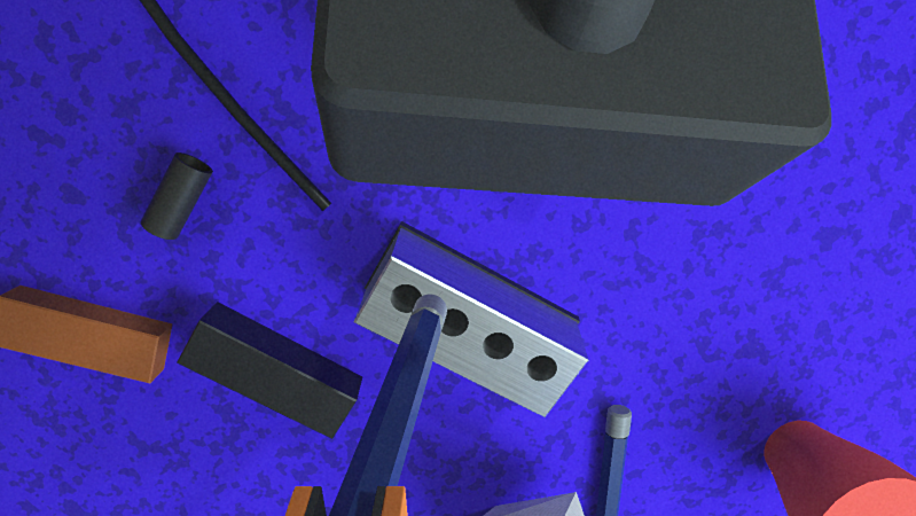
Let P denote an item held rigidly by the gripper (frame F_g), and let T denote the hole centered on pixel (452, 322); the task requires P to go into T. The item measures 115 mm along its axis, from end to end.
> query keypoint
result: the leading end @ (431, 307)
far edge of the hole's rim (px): (451, 336)
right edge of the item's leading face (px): (444, 309)
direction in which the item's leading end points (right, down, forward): [0.08, -0.34, 0.94]
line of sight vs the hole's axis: 28°
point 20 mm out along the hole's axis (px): (450, 352)
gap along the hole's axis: 21 mm
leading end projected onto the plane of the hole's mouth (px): (435, 280)

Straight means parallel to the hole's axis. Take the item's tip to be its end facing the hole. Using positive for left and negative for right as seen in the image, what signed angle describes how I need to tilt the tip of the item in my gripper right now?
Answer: 4°

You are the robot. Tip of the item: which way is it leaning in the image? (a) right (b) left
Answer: a

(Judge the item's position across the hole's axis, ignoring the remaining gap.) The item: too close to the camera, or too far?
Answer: Too close

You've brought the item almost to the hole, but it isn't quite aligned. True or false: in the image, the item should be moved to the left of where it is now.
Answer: False

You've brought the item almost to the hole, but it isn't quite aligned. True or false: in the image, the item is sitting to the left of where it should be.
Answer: True
